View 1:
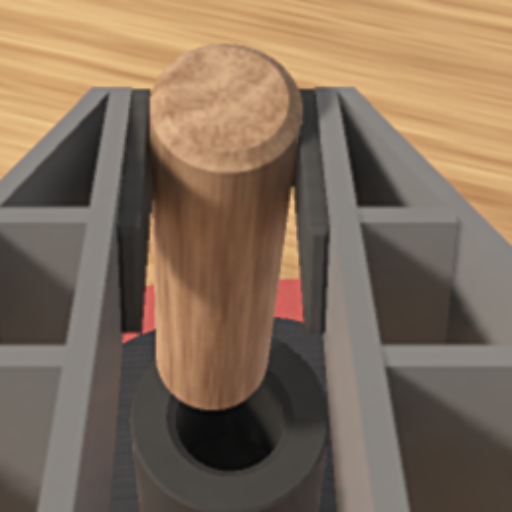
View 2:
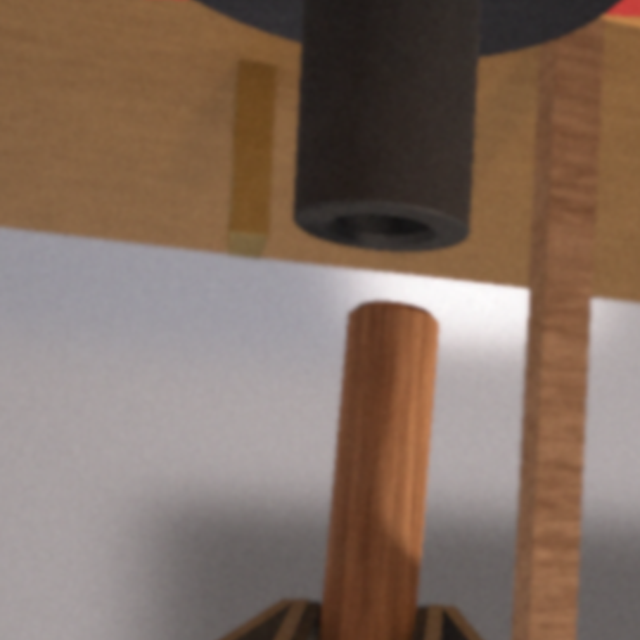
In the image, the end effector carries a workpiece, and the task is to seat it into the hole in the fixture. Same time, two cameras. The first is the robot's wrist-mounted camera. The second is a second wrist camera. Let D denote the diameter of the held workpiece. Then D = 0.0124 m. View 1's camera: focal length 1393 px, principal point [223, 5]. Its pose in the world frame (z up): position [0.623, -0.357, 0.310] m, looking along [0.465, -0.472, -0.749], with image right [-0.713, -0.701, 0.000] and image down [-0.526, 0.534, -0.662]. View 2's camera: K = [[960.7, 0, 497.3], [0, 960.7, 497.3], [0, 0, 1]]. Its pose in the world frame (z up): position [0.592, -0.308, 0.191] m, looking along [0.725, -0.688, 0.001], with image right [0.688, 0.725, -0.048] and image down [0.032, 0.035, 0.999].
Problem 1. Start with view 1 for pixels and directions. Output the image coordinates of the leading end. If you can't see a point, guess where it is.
[211, 359]
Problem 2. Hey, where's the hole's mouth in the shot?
[229, 415]
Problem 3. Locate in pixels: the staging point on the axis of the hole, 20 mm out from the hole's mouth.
[230, 332]
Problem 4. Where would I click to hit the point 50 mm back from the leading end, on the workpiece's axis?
[224, 128]
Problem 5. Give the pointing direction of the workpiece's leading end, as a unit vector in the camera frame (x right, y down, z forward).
[-0.03, 0.59, 0.81]
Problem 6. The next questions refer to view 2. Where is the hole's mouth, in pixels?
[382, 230]
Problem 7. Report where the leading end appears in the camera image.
[394, 311]
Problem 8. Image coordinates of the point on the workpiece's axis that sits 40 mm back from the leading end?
[369, 608]
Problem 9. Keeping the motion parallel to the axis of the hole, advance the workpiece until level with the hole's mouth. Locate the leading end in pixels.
[398, 234]
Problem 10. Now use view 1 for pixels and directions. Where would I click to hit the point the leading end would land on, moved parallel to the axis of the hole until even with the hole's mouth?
[212, 400]
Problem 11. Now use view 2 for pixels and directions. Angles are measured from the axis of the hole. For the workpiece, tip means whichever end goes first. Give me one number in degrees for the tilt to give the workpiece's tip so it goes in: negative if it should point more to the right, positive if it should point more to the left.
+2°
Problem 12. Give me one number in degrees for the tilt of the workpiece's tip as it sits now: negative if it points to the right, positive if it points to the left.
-2°
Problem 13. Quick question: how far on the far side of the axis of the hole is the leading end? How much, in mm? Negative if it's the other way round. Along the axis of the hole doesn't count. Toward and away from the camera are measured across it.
2
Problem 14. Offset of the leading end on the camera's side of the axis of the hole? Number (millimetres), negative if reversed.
-2
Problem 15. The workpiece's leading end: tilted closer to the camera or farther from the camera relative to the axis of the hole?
Farther
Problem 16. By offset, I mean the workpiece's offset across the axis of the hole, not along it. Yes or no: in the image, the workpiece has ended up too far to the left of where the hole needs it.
No
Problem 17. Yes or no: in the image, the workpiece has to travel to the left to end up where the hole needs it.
Yes
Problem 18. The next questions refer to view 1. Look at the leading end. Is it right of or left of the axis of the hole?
Left
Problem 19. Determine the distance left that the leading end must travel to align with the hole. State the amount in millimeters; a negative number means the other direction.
-2
